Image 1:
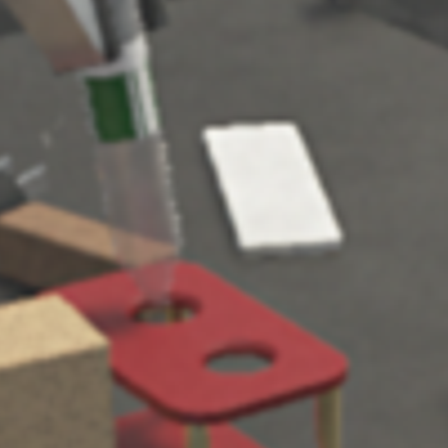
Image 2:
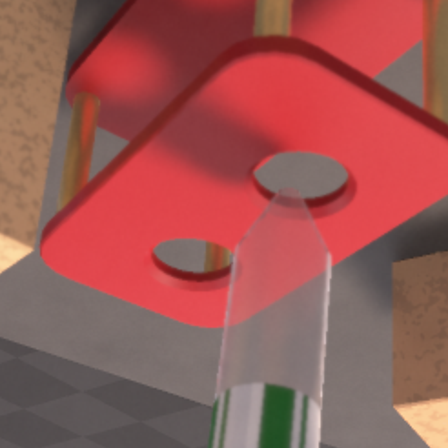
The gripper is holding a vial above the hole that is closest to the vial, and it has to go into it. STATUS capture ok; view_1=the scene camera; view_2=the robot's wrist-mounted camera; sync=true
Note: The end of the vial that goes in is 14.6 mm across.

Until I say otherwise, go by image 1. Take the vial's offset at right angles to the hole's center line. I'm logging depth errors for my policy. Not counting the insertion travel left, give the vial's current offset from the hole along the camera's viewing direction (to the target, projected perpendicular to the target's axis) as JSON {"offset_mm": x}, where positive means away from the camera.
{"offset_mm": -1.5}
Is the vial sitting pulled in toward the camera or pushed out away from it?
Pulled in toward the camera, 1.5 mm.
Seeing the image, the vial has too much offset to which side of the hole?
The left
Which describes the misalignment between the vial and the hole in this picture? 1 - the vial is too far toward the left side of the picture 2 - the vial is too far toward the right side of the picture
1
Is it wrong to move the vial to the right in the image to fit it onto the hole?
No
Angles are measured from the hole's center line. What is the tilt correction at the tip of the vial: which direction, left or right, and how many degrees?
Left, 8°
